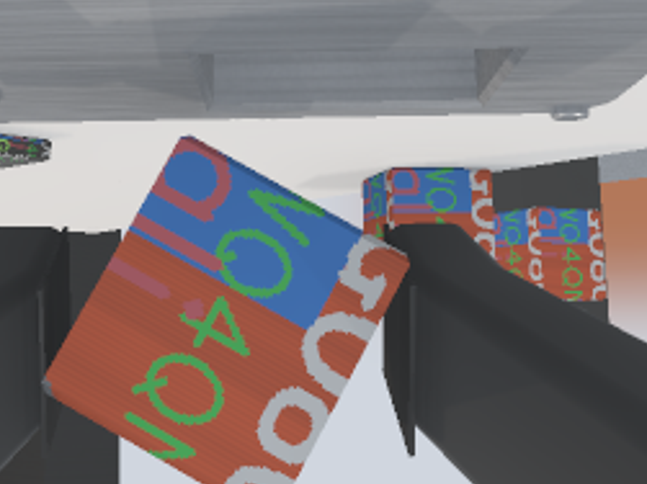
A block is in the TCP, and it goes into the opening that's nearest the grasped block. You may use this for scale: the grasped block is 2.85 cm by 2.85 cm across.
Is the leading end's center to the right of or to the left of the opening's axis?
Left
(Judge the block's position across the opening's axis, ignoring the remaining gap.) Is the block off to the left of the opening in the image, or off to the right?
It's off to the left.
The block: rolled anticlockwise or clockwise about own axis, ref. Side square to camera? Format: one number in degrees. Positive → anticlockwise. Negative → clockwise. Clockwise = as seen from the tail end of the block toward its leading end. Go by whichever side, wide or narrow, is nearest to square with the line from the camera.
0
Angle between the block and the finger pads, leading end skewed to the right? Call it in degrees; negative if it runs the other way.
30
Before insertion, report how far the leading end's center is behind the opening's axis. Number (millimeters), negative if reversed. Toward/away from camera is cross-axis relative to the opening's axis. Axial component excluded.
0.6
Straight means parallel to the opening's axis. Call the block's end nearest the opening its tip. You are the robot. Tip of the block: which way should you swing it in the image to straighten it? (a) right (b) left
b
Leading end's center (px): (292, 204)
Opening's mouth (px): (350, 83)
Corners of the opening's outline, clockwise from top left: (196, 56), (519, 49), (477, 106), (213, 110)
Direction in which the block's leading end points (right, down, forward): [0.49, -0.86, 0.15]
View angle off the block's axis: 85°
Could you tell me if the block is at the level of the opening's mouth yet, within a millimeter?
No
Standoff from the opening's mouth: 14.4 mm
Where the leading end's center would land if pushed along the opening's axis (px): (289, 85)
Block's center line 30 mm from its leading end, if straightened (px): (297, 465)
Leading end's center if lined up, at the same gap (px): (354, 202)
